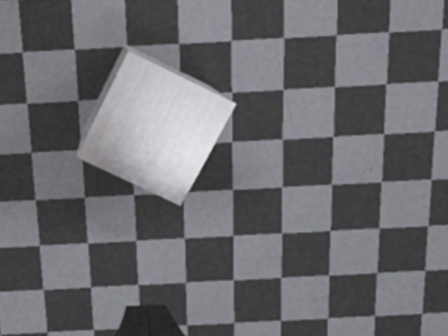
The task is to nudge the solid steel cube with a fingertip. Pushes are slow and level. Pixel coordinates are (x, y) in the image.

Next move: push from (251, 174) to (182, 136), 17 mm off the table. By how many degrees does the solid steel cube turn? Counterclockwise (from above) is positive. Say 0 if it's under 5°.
0
